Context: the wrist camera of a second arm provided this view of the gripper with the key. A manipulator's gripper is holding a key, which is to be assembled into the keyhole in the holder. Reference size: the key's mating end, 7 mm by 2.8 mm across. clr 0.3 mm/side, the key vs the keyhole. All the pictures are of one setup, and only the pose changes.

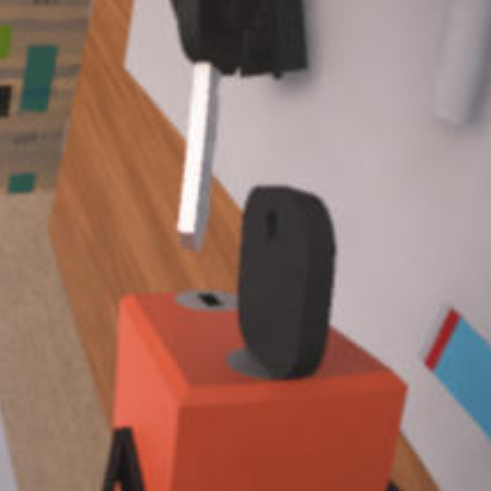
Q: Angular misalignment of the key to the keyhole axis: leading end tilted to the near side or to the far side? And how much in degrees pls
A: 10 degrees to the near side

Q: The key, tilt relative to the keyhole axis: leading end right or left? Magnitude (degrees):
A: 5 degrees left
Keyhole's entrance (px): (210, 300)
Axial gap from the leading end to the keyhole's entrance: 9.1 mm

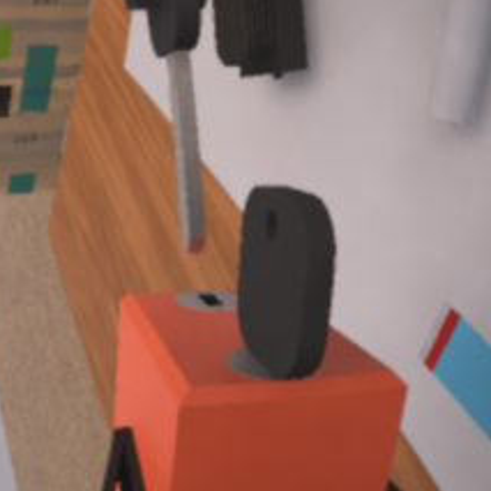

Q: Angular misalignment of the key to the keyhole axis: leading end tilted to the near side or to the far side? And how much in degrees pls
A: 2 degrees to the near side

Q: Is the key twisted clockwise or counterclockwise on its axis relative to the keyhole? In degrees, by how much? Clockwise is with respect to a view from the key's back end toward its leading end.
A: 1 degree clockwise

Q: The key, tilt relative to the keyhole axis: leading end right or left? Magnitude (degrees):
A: 6 degrees right
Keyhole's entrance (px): (210, 300)
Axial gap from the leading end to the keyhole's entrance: 10.3 mm

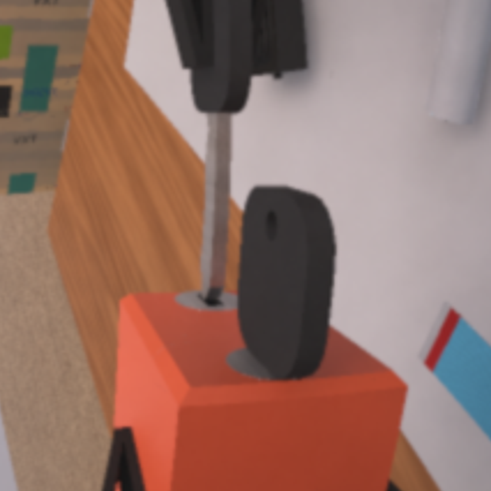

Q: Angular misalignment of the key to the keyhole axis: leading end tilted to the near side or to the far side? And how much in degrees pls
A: 0 degrees

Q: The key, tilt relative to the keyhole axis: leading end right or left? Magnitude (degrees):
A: 0 degrees
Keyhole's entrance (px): (210, 300)
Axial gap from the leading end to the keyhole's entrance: 0.5 mm

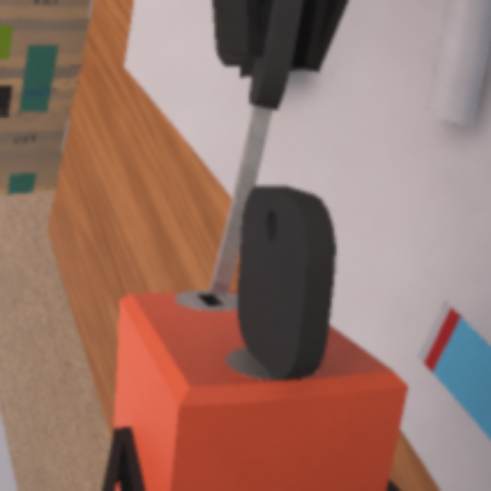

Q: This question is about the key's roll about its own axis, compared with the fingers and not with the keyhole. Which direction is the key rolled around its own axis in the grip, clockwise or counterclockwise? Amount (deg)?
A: 24 degrees clockwise

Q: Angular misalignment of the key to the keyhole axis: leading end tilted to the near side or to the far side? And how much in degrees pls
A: 2 degrees to the far side

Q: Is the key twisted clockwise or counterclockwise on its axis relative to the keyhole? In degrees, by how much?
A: 16 degrees clockwise

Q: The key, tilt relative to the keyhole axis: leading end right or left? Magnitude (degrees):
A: 11 degrees left
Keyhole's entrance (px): (210, 300)
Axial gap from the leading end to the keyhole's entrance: 2.3 mm

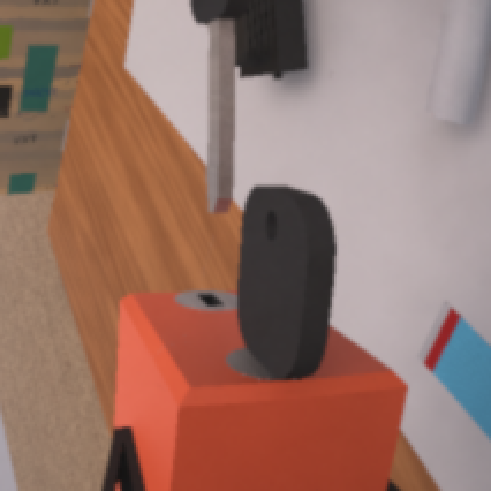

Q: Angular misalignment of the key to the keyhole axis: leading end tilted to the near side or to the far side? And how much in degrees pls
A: 0 degrees

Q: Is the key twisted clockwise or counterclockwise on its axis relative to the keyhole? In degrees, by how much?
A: 1 degree counterclockwise

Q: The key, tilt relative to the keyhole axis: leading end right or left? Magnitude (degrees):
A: 0 degrees
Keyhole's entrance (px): (210, 300)
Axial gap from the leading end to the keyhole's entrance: 16.1 mm
